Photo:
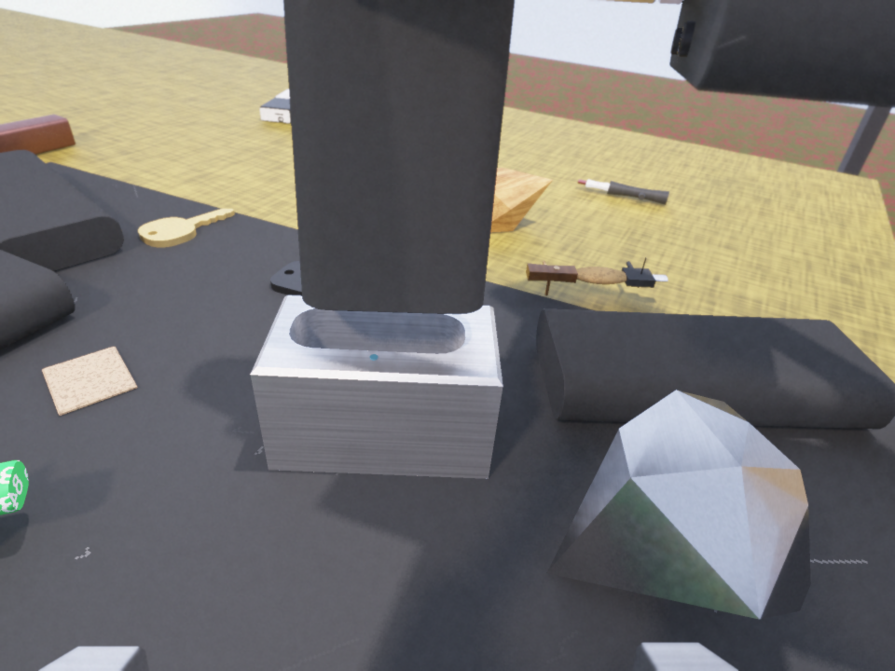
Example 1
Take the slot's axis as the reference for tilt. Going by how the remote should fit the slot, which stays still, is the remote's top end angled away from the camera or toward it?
The top end is angled 7 degrees away from the camera.
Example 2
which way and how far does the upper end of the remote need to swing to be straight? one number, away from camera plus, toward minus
-7°
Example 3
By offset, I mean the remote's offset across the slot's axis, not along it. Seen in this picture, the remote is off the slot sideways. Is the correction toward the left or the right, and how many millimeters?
Toward the left, 4 mm
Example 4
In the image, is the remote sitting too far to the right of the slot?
Yes
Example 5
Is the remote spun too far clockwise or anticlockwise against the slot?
anticlockwise
